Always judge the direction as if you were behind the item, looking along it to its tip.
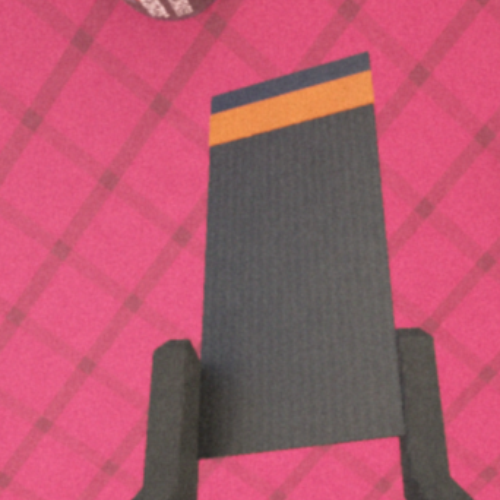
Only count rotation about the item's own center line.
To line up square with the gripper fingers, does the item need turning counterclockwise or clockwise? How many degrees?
14° clockwise
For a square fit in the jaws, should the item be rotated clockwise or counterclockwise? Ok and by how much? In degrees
14° clockwise
